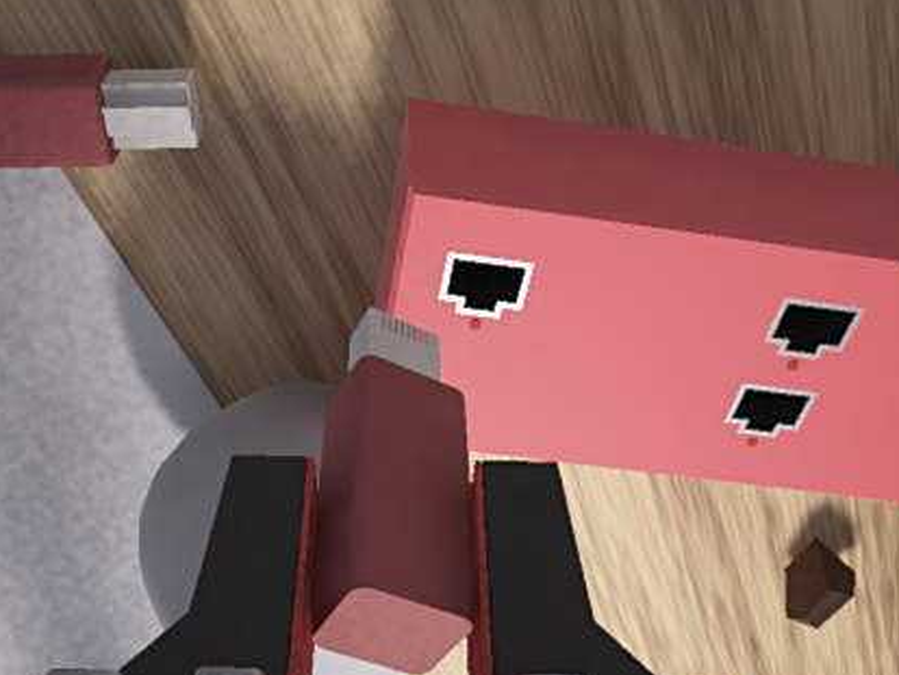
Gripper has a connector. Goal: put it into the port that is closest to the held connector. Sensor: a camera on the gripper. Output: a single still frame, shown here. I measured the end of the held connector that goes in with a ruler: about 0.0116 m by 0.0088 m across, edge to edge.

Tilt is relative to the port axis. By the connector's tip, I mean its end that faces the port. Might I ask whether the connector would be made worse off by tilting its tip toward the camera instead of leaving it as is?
Yes
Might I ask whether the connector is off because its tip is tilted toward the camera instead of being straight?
Yes
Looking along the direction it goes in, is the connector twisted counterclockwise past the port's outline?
No.
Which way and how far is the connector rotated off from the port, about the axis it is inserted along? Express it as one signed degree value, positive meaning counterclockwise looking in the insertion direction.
-19.0°
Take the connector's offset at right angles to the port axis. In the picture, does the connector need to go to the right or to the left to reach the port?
It needs to go to the right.
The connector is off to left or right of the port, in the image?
Left
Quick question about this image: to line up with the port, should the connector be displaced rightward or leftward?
It should be displaced rightward.
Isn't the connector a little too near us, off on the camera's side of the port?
Yes
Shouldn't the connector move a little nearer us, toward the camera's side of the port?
No
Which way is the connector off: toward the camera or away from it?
Toward the camera, 3 mm.
